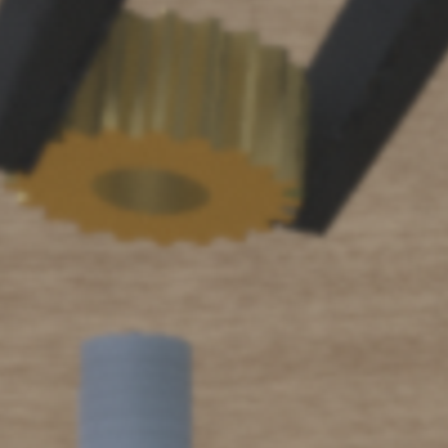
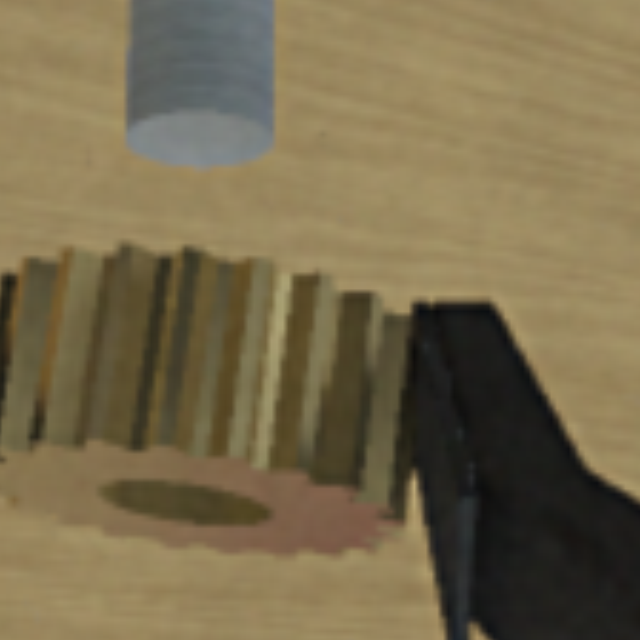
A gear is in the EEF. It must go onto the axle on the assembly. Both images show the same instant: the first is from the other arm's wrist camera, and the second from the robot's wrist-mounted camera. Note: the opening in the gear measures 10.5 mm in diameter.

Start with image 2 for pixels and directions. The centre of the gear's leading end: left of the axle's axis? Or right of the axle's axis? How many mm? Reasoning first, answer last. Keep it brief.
Leading end at (211, 321), axle at (199, 140)
Gap along the axis ≈ 13.3 mm
Pushed straight on, it lands at (214, 118)
Its miss has a component of 14.0 px right
Scale that way ≈ 15.74 px/mm
Offset = 14.0 / 15.74 = 0.9 mm
=> Right, 0.9 mm

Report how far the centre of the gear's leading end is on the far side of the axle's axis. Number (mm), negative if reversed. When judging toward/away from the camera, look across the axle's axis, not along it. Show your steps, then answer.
Image 2: leading end at (211, 321), axle at (199, 140)
Image 1: leading end at (150, 191), axle at (135, 347)
Let g be the gap along the axis, d the offset away from image 2's camera, and s the offset to the right in image 2
s ≈ 0.9 mm
In image 2 it looks 11.0 mm out along the axis: 0.93 g + 0.37 d = 11.0
In image 1 it looks 13.8 mm out along the axis: 0.96 g - 0.23 d + 0.14 s = 13.8
Solving: g = 13.3 mm, d = -3.8 mm
=> -3.8

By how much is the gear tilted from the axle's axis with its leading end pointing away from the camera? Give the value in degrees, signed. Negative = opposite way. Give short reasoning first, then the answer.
If it were straight, the gear would be seen about 73° from end-on
It's seen about 73° from end-on
Its tail end leans 73 - 73 = 0°
=> 0

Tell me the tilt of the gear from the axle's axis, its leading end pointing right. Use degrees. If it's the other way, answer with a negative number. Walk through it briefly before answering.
Leading end at (211, 321)
10 mm back along its center line: (188, 479)
If it were straight, that would be at (208, 481)
The difference has a component of 20.3 px left
At about 16.82 px/mm, that's 20.3 / 16.82 = 1.2 mm
Its tail end leans asin(1.2 / 10) = 7° that way, so its leading end points right
=> 7
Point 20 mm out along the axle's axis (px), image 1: (135, 136)
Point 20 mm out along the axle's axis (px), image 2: (194, 442)
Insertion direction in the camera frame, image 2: [0.01, -0.95, 0.33]
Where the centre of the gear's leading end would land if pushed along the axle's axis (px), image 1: (150, 336)

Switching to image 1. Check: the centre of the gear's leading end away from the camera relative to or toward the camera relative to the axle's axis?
Toward

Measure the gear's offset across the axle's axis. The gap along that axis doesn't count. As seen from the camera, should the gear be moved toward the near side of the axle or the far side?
far

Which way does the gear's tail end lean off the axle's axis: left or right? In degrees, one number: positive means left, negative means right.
-6

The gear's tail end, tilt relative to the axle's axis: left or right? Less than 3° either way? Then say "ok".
Right
